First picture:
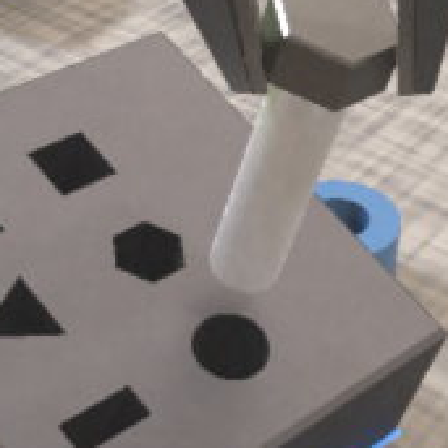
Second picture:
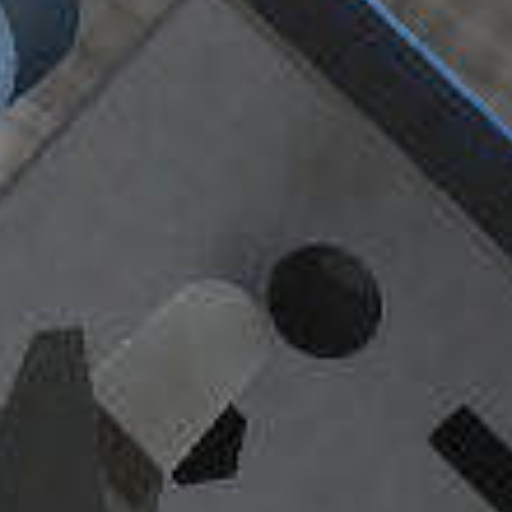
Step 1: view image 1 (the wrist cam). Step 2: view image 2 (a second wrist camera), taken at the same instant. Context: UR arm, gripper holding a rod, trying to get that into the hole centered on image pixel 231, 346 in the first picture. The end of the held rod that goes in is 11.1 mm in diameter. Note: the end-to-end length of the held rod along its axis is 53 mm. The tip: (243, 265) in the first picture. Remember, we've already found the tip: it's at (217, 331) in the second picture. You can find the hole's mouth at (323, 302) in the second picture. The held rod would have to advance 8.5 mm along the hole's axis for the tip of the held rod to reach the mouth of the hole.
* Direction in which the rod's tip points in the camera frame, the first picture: [-0.33, 0.65, 0.68]
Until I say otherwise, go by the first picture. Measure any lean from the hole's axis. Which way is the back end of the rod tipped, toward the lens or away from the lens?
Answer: Away from the lens
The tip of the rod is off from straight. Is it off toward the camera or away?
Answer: toward
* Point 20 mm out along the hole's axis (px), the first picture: (256, 271)
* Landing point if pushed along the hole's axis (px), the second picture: (237, 304)
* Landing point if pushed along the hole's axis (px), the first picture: (233, 297)
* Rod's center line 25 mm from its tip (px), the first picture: (284, 159)
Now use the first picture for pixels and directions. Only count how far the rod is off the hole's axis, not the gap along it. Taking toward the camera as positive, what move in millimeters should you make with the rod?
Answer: 9 mm
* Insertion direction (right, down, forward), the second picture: [0.30, -0.09, 0.95]
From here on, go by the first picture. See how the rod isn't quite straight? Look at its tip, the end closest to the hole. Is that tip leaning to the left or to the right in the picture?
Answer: Left
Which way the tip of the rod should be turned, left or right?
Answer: It should be turned to the right.
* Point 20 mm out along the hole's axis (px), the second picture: (281, 369)
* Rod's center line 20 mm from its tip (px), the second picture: (156, 395)
